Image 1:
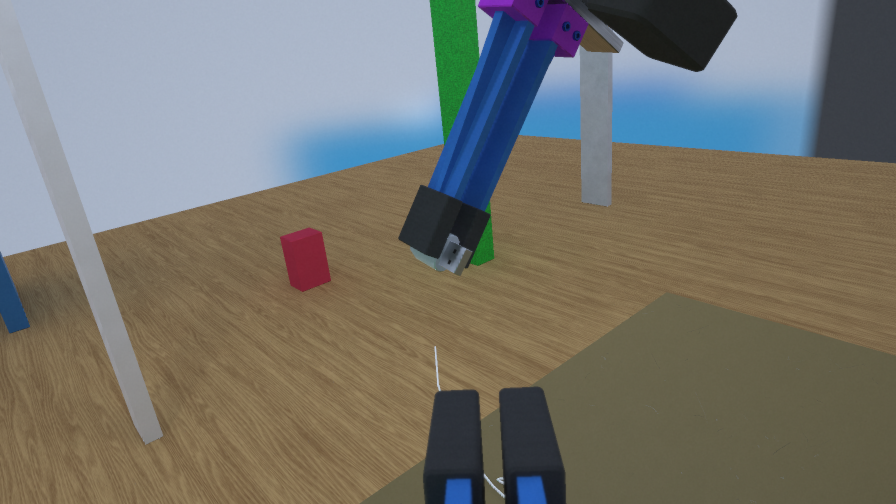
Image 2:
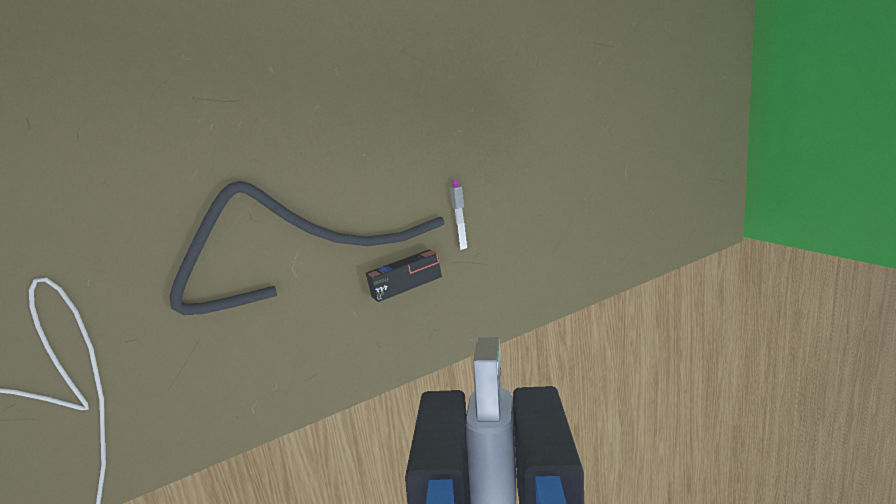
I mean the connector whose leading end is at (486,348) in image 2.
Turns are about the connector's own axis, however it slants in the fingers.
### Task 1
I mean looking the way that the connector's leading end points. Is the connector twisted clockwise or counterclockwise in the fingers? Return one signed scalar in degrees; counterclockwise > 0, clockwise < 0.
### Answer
4

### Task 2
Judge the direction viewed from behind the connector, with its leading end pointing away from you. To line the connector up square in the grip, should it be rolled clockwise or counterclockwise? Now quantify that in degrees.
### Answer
Clockwise, 4 deg

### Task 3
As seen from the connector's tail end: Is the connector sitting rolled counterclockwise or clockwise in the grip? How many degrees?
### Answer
Counterclockwise, 4 deg
